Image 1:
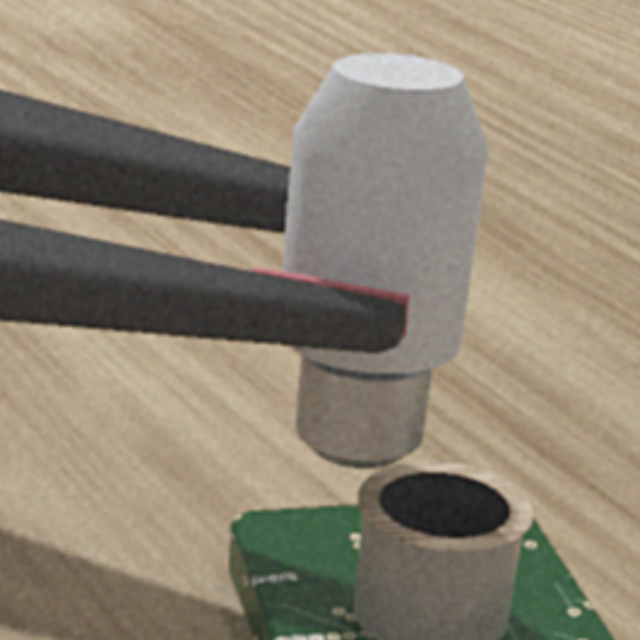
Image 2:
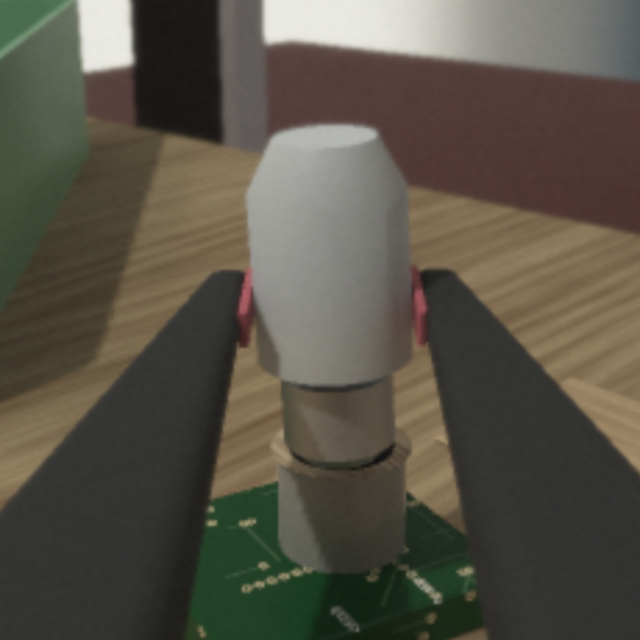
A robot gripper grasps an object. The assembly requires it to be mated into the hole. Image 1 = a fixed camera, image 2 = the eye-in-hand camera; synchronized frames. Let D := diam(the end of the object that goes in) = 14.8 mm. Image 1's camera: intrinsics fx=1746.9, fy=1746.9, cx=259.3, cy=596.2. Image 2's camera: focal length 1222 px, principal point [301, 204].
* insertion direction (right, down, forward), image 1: [-0.06, 0.83, 0.55]
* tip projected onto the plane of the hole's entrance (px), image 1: [353, 484]
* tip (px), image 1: [357, 448]
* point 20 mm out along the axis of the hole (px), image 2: [340, 314]
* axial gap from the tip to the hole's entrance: 4.8 mm
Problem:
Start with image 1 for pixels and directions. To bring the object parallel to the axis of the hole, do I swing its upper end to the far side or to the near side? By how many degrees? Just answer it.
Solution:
2 deg to the near side
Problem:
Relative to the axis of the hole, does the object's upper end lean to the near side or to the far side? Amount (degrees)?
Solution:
2 deg to the far side
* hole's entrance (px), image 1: [444, 504]
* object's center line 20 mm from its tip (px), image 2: [333, 310]
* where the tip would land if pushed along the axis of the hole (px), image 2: [340, 482]
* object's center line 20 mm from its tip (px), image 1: [375, 284]
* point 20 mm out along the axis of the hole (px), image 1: [465, 345]
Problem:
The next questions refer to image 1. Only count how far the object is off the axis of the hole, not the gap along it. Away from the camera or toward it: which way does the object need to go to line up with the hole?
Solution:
toward
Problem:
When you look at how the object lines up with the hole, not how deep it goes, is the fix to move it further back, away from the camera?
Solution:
No
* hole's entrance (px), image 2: [341, 445]
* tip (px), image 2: [340, 450]
